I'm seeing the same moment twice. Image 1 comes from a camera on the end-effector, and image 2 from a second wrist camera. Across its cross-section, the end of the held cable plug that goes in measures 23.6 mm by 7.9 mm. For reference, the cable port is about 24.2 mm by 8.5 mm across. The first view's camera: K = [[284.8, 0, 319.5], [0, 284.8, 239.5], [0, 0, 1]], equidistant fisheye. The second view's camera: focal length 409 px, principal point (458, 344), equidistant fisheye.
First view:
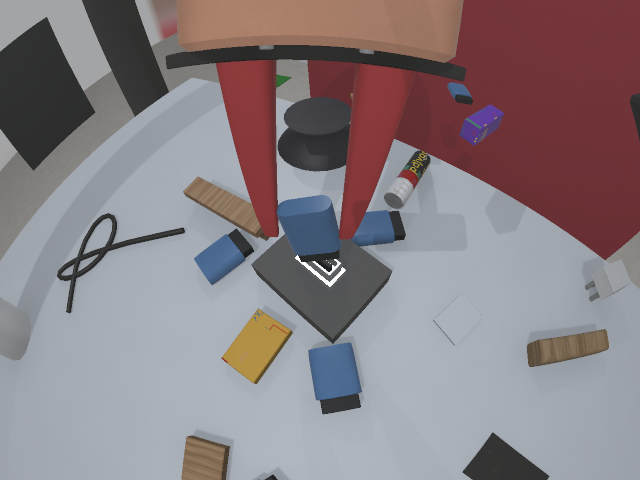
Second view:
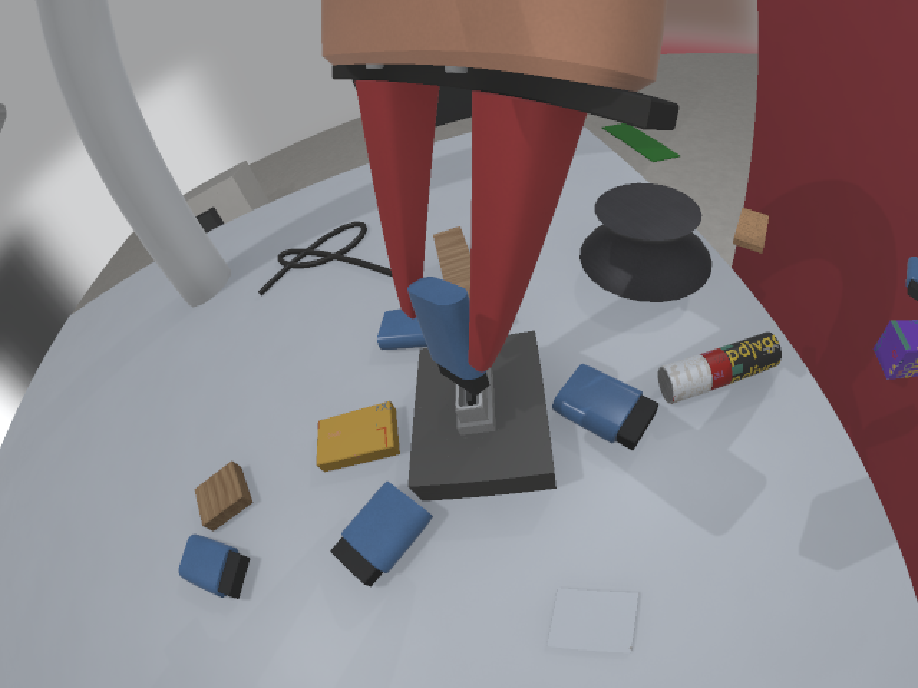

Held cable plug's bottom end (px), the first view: (320, 255)
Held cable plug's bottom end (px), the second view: (464, 379)
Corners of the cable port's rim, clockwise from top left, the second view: (459, 360), (478, 357), (479, 404), (458, 407)
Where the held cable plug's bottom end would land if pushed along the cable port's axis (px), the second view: (467, 385)
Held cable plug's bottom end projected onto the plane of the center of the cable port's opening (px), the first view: (320, 259)
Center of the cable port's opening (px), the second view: (468, 381)
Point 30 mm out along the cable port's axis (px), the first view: (316, 229)
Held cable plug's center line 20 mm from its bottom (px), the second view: (451, 340)
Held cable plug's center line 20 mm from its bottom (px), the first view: (312, 234)
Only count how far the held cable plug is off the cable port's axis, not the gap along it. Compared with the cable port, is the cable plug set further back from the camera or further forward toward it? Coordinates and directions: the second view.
Further forward
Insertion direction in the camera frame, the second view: [0.25, 0.64, 0.72]
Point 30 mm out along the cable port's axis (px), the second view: (449, 333)
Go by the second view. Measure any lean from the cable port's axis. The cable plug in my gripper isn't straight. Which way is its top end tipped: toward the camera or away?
Away from the camera.
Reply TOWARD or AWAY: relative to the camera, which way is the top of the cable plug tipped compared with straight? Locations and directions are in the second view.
AWAY
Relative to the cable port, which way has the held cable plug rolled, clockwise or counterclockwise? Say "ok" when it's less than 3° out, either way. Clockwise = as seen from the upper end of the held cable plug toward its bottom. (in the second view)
Counterclockwise
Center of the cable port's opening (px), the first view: (319, 256)
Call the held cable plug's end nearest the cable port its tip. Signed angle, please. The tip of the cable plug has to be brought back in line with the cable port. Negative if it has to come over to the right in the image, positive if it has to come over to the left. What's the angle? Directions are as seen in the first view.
8°
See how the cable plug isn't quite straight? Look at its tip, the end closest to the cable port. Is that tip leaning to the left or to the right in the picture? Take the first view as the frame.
Right
